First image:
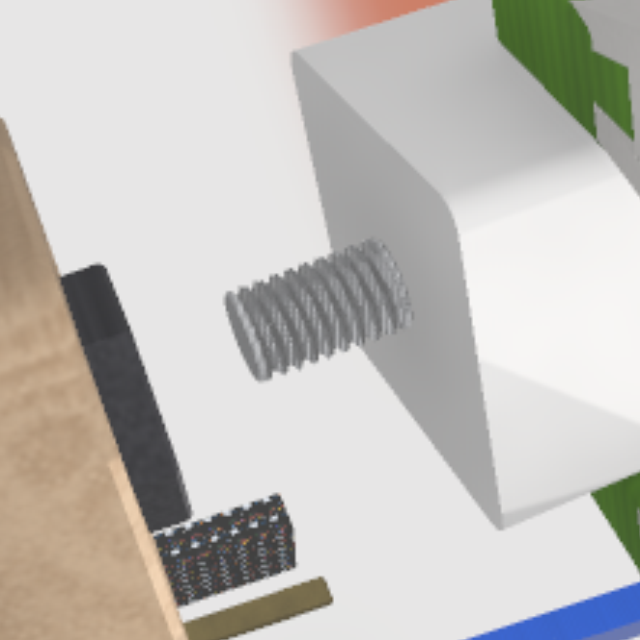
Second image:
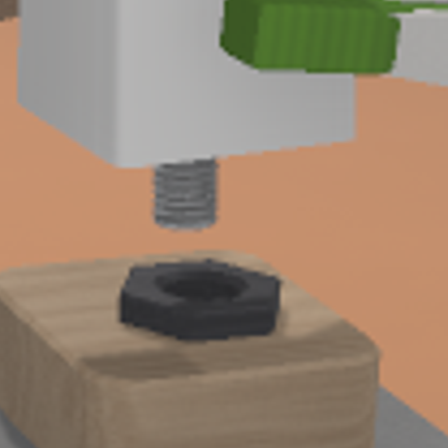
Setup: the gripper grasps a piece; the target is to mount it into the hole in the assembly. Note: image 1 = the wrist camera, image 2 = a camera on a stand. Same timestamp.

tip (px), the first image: (241, 338)
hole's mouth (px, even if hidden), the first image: (149, 390)
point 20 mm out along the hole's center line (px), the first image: (395, 304)
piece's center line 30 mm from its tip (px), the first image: (599, 204)
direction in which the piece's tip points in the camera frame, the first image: [-0.94, 0.35, 0.01]
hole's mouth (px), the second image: (201, 284)
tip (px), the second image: (185, 221)
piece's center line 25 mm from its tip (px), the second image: (185, 14)
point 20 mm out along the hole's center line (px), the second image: (209, 124)
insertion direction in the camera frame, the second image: [-0.09, 0.93, 0.36]
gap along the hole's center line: 8.3 mm
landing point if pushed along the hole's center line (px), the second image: (182, 286)
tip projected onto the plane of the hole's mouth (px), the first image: (142, 372)
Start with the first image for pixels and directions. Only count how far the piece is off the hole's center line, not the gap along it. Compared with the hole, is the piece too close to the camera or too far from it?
Too far
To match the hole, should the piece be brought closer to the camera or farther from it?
Closer
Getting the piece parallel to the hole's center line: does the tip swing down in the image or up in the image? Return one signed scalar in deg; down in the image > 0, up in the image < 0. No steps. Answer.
-1
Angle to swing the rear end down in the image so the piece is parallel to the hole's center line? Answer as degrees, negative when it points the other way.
1
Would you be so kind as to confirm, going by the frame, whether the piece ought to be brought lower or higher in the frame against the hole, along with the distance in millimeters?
Lower, 1.5 mm
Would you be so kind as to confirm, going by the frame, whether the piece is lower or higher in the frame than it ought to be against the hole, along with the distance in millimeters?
Higher, 1.5 mm
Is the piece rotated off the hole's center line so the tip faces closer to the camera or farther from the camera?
closer
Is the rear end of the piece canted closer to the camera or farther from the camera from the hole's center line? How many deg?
farther, 2 degrees
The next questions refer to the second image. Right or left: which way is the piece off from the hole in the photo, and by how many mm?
Left, 2.3 mm
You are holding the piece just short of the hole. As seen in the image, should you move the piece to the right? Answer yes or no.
Yes
